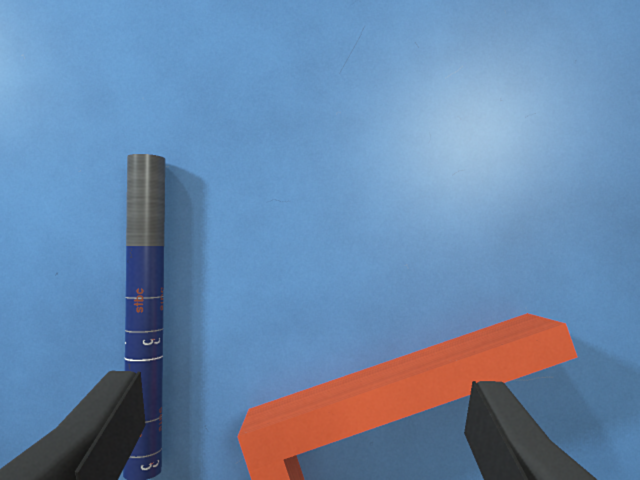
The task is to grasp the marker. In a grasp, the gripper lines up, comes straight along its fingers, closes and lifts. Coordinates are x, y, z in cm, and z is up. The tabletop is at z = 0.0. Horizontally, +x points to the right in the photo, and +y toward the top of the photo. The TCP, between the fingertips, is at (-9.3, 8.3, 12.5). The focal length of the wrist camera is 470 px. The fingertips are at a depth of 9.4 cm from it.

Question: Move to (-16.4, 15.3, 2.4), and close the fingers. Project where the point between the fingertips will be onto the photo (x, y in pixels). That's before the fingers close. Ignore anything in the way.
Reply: (138, 160)

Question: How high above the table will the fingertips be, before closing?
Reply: 2.4 cm

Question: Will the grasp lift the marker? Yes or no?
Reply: No

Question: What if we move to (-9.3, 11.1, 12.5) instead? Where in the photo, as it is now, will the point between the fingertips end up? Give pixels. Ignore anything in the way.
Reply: (306, 265)
